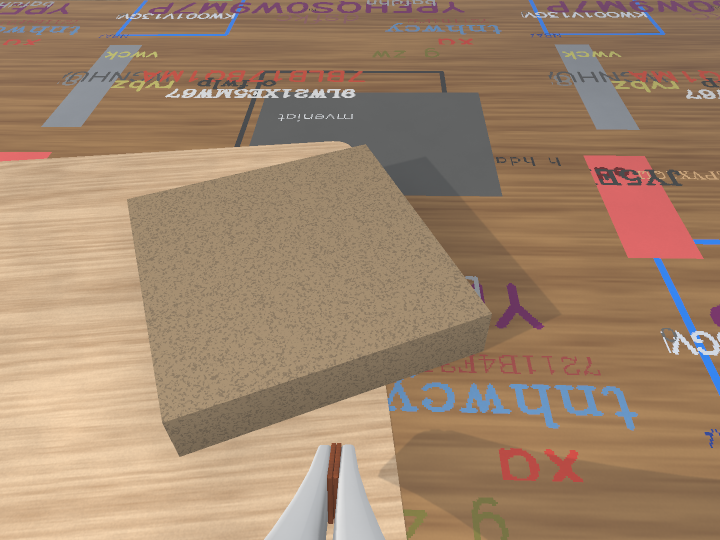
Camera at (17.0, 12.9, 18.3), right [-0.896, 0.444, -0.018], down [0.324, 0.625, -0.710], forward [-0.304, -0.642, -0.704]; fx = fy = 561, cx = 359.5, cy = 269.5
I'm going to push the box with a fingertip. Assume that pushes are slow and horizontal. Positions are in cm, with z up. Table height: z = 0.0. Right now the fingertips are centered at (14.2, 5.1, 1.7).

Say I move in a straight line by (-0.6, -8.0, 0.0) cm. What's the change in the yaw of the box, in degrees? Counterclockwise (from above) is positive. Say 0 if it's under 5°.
-12

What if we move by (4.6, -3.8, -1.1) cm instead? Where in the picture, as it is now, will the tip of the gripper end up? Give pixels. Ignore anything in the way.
(170, 441)

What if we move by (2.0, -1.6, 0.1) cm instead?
(257, 446)

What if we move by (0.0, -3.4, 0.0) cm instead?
(297, 382)
